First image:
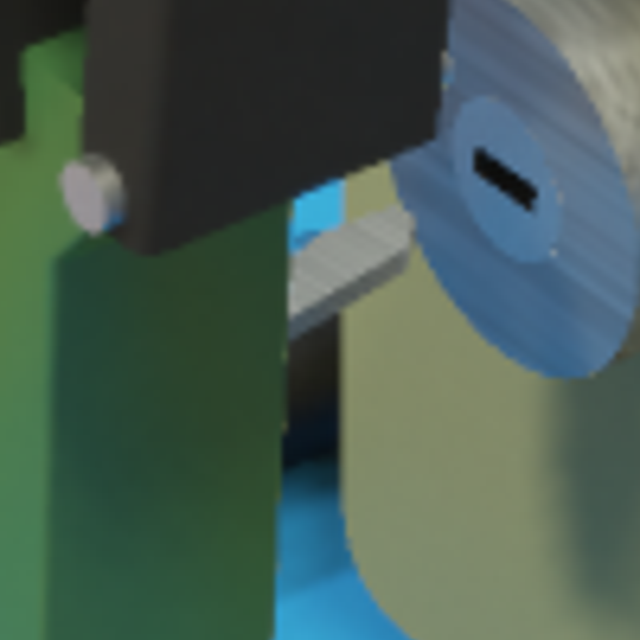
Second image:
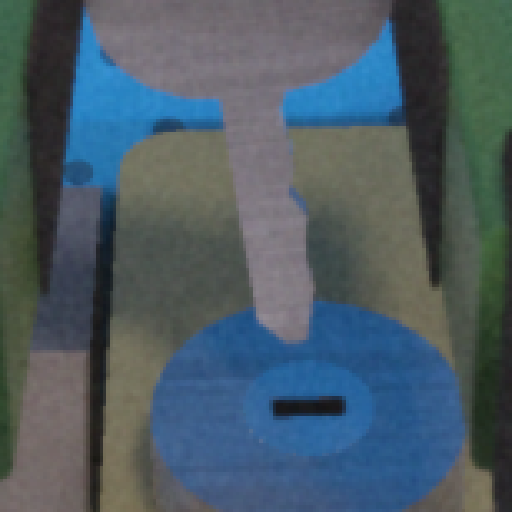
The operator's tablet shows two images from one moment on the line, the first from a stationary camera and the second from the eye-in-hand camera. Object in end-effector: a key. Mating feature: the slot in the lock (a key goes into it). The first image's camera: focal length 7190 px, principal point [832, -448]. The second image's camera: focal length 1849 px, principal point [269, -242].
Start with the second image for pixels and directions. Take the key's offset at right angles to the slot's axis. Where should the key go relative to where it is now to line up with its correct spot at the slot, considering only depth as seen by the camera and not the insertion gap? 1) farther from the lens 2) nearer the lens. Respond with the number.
1
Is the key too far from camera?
No
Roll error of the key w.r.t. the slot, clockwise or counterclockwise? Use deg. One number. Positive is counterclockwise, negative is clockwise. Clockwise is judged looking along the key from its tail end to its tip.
-0.9
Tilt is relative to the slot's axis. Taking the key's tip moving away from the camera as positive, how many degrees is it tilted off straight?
-1.7°
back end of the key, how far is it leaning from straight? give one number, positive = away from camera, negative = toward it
+1.7°
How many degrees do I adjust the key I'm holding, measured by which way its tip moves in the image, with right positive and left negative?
-7.4°
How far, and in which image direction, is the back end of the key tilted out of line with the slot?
7.4° to the left
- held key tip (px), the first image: [404, 221]
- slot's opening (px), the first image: [505, 180]
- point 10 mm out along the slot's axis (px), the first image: [393, 227]
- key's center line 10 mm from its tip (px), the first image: [301, 282]
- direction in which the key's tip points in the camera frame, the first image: [0.68, -0.36, 0.64]
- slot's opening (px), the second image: [308, 407]
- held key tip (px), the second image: [296, 334]
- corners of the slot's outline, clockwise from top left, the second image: [271, 399], [344, 396], [346, 415], [272, 418]
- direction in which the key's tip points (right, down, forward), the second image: [0.13, 0.92, 0.38]
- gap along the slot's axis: 0.0100 m
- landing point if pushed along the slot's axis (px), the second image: [296, 416]
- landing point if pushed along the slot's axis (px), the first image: [516, 174]
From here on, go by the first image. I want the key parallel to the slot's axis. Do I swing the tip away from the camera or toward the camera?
toward
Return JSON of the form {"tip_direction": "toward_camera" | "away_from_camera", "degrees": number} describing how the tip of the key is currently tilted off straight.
{"tip_direction": "away_from_camera", "degrees": 4.3}
